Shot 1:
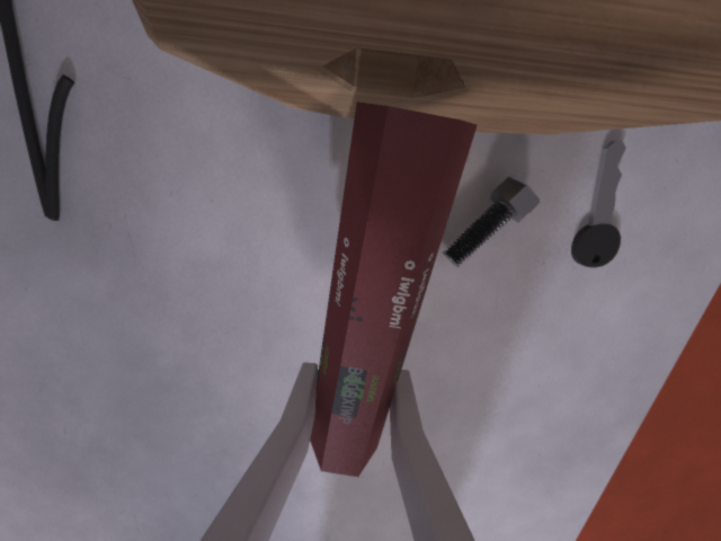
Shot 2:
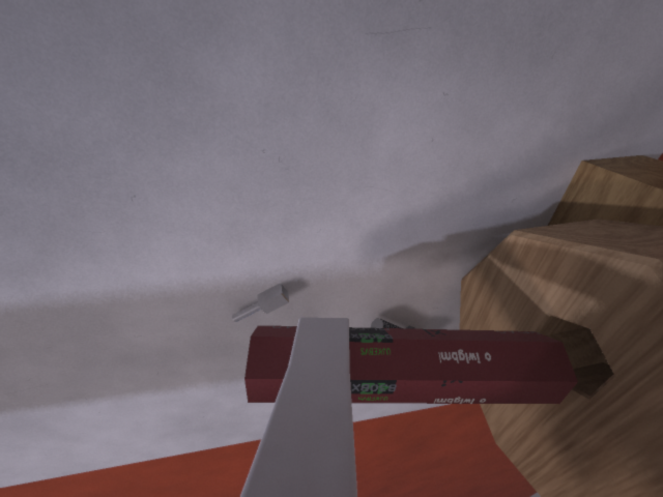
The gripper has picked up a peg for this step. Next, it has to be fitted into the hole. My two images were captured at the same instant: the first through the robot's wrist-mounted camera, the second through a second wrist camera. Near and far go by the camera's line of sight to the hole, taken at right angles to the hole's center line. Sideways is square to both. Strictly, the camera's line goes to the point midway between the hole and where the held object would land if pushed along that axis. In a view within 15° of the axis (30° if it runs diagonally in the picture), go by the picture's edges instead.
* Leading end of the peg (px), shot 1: [417, 113]
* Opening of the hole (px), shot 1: [391, 78]
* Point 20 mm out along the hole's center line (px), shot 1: [381, 184]
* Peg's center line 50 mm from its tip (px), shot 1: [372, 313]
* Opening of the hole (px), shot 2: [567, 353]
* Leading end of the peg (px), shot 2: [546, 365]
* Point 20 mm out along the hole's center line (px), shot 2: [519, 364]
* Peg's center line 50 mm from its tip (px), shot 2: [415, 363]
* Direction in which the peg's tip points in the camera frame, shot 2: [1.00, 0.04, 0.07]
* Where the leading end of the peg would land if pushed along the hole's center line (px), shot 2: [559, 362]
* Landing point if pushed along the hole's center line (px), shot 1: [421, 82]

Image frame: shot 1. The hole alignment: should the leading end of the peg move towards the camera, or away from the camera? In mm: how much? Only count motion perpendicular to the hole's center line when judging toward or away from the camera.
Towards, 1.1 mm

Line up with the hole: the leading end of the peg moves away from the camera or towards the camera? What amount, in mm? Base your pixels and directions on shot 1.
Towards, 1.1 mm

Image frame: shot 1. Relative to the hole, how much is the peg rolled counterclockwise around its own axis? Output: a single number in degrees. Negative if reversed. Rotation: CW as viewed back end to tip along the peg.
5

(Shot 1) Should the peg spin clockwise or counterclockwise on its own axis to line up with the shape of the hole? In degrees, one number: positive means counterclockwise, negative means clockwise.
-5

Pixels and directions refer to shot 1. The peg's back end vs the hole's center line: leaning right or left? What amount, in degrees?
Left, 6 deg

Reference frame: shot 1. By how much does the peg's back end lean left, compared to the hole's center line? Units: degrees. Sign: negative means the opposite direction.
6

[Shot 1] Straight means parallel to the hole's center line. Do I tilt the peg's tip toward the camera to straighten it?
No.

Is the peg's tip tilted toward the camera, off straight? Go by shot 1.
Yes.

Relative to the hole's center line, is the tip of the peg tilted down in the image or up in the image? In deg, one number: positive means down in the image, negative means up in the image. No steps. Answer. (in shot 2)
11
